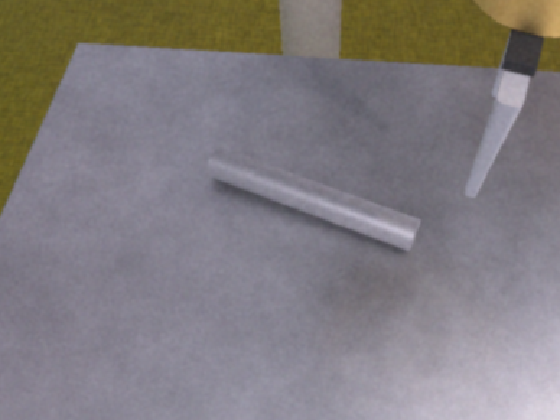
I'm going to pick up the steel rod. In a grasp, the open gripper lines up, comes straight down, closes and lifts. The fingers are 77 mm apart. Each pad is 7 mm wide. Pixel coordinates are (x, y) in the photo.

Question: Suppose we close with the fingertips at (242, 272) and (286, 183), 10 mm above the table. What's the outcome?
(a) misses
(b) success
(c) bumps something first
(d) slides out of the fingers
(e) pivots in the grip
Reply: c
